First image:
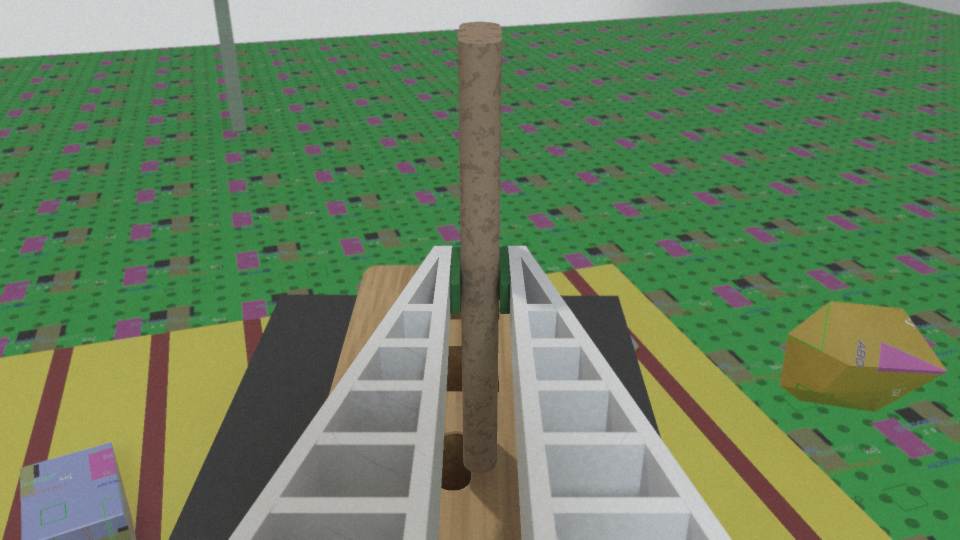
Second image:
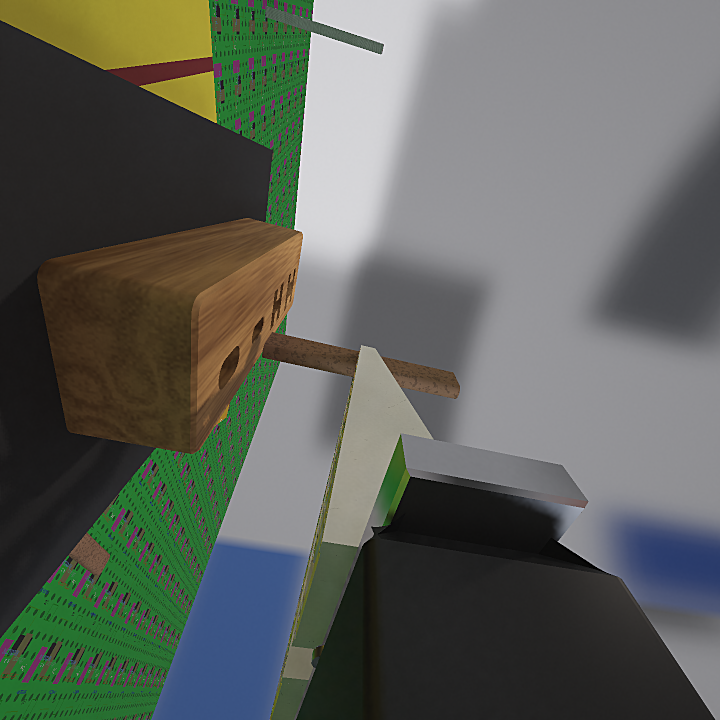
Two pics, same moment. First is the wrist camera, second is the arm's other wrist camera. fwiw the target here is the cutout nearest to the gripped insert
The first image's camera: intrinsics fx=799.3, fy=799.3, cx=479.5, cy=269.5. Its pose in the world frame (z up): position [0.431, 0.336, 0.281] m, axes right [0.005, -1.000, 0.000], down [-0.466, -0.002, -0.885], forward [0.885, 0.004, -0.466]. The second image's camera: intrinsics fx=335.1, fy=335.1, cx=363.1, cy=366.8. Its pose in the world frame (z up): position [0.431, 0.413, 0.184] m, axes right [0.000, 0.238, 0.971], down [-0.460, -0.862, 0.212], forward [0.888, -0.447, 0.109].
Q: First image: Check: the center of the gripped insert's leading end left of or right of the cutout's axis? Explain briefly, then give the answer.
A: Tip at [480, 444], cutout at [454, 459]
Gap along the axis ≈ 5.4 mm
Pushed straight in, it lands at [480, 461]
Its miss has a component of 26.0 px right
Scale that way ≈ 4.08 px/mm
Offset = 26.0 / 4.08 = 6.4 mm
Answer: Right

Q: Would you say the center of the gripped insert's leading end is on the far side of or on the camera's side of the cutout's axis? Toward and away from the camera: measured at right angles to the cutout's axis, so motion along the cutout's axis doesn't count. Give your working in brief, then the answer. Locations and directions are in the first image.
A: The first image: tip at [480, 444], cutout at [454, 459]
The second image: tip at [267, 344], cutout at [258, 329]
Let g be the gap along the axis, d the offset away from the first image's camera, and s the offset to the right in the first image
s ≈ 6.4 mm
In the first image it looks 3.4 mm out along the axis: 0.75 g + 0.66 d - 0.01 s = 3.4
In the second image it looks 5.7 mm out along the axis: 0.98 g + 0.19 d + 0.09 s = 5.7
Solving: g = 5.4 mm, d = -0.9 mm
Answer: Camera's side

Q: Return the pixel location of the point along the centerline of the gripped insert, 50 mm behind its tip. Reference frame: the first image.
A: [479, 259]

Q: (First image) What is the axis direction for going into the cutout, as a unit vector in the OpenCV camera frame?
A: [0.00, 0.89, 0.47]

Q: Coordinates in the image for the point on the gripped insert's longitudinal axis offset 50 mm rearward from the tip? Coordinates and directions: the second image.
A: [366, 366]

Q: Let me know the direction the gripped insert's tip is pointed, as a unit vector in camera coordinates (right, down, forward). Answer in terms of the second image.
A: [-0.97, -0.21, -0.11]

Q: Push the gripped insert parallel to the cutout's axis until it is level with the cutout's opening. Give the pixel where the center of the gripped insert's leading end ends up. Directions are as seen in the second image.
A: [256, 342]

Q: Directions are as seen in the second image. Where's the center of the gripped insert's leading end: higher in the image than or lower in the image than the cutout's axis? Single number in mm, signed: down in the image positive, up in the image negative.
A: 6.1

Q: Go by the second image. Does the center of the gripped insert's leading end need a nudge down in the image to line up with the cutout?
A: No
